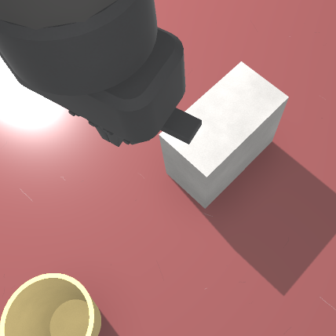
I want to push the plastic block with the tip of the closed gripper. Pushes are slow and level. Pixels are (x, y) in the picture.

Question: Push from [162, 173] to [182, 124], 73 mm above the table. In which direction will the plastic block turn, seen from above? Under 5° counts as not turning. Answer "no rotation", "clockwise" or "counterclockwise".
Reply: clockwise
